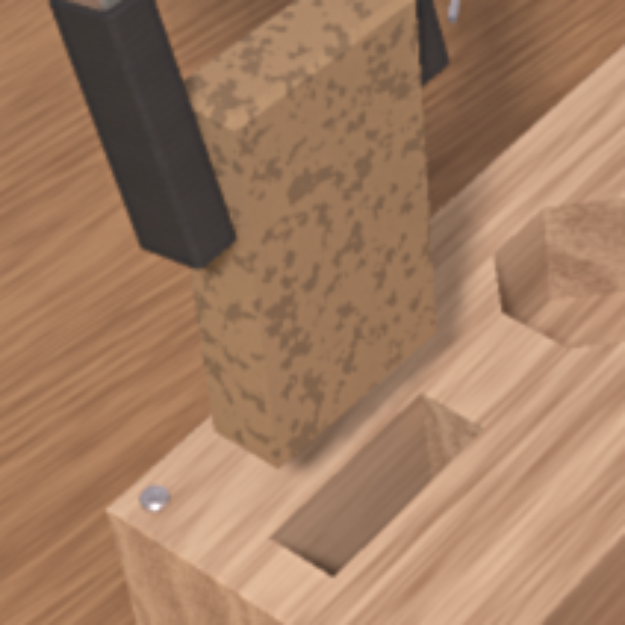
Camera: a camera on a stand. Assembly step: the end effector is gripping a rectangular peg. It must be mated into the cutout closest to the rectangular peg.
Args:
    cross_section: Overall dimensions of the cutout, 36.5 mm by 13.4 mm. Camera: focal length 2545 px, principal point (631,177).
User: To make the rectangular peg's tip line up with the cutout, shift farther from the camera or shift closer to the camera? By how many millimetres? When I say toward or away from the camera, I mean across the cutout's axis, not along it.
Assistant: Closer, 1.6 mm
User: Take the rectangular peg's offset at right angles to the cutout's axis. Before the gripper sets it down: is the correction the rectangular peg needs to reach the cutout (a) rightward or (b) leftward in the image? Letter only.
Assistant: a
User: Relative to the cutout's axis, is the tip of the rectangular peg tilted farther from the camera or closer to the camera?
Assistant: Closer
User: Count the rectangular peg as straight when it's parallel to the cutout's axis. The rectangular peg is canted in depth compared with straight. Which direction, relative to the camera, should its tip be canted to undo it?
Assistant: Away from the camera
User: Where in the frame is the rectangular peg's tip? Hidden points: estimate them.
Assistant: (328,386)
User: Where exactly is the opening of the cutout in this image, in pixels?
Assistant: (378,482)
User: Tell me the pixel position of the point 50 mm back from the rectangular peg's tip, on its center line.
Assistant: (301,131)
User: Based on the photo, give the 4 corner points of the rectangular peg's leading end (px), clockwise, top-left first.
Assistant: (226,435), (374,310), (426,338), (278,466)
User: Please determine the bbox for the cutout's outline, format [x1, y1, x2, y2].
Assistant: [268, 392, 484, 578]
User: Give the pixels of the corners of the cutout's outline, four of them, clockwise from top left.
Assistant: (268,537), (420,392), (484,428), (333,578)
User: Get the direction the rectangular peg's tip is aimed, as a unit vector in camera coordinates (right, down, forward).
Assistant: [0.00, 0.76, 0.65]
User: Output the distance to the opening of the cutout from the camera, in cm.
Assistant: 40.5 cm
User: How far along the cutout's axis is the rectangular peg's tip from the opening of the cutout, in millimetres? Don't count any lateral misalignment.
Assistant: 22.3 mm
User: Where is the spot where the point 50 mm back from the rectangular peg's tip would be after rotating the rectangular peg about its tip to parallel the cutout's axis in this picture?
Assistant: (288,145)
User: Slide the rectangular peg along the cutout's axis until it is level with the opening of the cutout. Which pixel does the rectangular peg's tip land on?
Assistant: (344,480)
